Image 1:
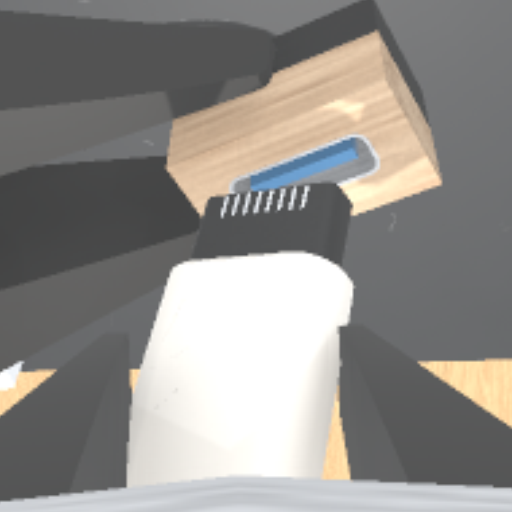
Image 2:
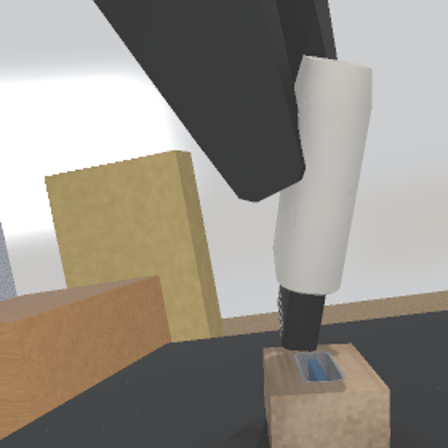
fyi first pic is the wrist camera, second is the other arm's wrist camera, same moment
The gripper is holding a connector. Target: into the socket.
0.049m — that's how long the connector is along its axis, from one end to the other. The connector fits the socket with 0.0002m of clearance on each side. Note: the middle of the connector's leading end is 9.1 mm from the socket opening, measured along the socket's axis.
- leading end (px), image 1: x=278, y=202
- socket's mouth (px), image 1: x=303, y=176
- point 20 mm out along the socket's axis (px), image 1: x=307, y=277
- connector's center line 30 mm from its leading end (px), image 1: x=227, y=412
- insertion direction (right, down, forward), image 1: [0.05, -0.55, 0.83]
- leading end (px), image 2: x=295, y=324
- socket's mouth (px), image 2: x=317, y=365
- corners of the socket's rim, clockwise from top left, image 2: x=295, y=353, x=326, y=351, x=344, y=380, x=306, y=382
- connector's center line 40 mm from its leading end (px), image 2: x=326, y=118
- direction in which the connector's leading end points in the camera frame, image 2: [-0.15, 0.93, 0.35]
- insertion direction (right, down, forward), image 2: [0.02, 1.00, 0.08]
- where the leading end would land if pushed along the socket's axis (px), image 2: x=296, y=369
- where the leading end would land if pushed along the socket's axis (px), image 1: x=278, y=159

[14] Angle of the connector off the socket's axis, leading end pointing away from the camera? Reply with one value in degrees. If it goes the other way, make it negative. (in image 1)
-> -14

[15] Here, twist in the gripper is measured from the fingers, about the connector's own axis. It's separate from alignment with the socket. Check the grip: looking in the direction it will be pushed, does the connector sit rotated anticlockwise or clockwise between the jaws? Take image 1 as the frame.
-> It sits rotated anticlockwise between the jaws.

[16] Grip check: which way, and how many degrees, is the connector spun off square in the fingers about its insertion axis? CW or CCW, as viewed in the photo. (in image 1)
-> CCW 29°

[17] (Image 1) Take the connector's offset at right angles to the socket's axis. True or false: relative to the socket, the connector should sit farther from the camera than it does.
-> True

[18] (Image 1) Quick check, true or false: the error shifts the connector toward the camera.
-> True

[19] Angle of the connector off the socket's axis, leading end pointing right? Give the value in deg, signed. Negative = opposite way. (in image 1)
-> 12

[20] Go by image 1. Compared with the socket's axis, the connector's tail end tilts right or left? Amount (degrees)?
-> left, 12°
